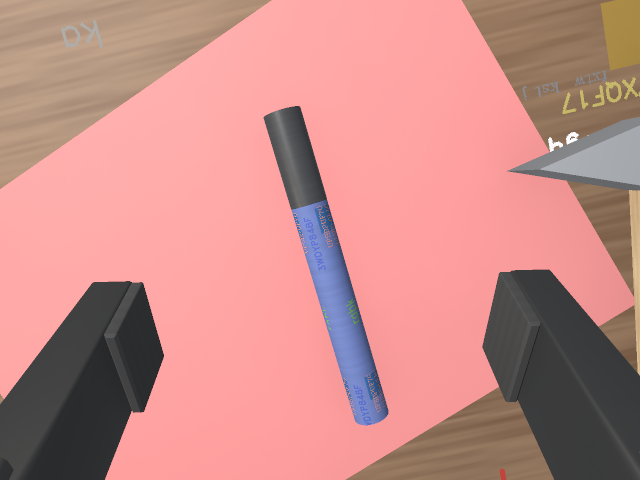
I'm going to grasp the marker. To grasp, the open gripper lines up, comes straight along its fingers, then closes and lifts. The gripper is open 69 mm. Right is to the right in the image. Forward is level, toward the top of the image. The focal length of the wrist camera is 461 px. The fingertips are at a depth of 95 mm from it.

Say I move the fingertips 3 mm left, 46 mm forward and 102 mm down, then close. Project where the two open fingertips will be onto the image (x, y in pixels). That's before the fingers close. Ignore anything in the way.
(229, 139) and (397, 134)

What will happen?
It's held firmly, and lifts cleanly.
